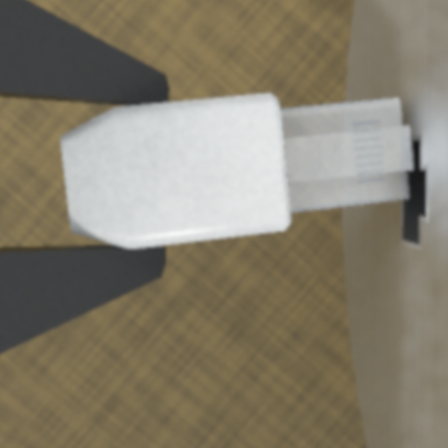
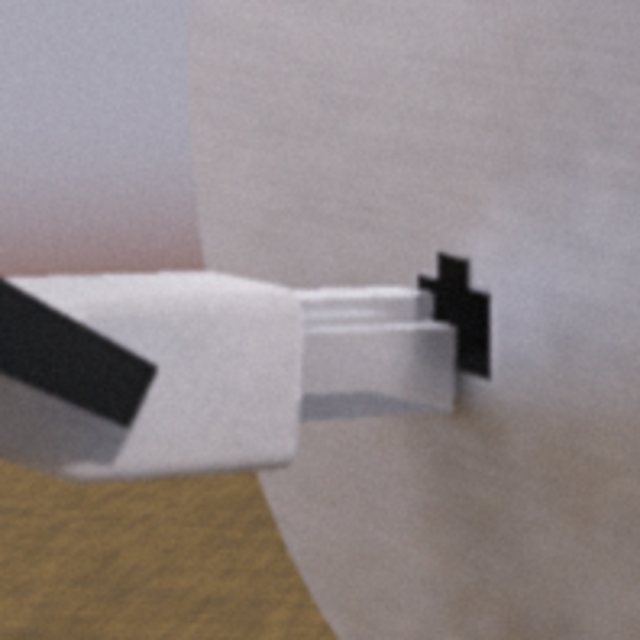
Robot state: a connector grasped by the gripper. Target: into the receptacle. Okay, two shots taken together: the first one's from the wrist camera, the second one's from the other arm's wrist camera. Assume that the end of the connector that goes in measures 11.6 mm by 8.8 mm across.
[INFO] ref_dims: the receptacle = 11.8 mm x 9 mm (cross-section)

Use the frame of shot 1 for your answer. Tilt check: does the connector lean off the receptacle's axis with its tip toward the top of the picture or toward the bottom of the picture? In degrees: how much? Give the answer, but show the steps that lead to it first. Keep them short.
Tip at (395, 148)
30 mm back along its center line: (143, 176)
If it were straight, that would be at (140, 149)
The difference has a component of 26.3 px toward the bottom of the picture
At about 8.82 px/mm, that's 26.3 / 8.82 = 3.0 mm
Its rear end leans asin(3.0 / 30) = 6° that way, so its tip points toward the top of the picture
Answer: 6° up
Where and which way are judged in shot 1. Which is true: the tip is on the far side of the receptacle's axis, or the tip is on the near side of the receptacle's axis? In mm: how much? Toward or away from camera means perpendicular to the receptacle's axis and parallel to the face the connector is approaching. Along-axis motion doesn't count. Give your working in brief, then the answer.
Shot 1: tip at (395, 148), receptacle at (411, 191)
Shot 2: tip at (414, 359), receptacle at (454, 326)
Let g be the gap along the axis, d the offset away from shot 1's camera, and s the offset downward in shot 1
s ≈ -5.0 mm
In shot 1 it looks 1.8 mm out along the axis: 0.95 g + 0.3 d + 0.01 s = 1.8
In shot 2 it looks 2.3 mm across the axis (down is positive): 0.98 d + 0.18 s = 2.3
Solving: g = 0.9 mm, d = 3.3 mm
Answer: 3.3 mm to the far side
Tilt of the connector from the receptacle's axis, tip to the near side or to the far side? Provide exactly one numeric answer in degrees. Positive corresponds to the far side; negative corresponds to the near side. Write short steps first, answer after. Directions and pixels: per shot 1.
If it were straight, the connector would be seen about 74° from end-on
It's seen about 70° from end-on
Its rear end leans 74 - 70 = 4° to the near side, so its tip points to the far side
Answer: 4
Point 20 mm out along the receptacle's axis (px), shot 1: (238, 192)
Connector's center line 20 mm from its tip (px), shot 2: (193, 371)
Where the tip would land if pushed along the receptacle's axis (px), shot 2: (424, 358)
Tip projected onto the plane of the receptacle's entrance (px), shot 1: (403, 148)
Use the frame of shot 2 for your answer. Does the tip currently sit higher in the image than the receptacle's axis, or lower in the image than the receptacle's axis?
Lower
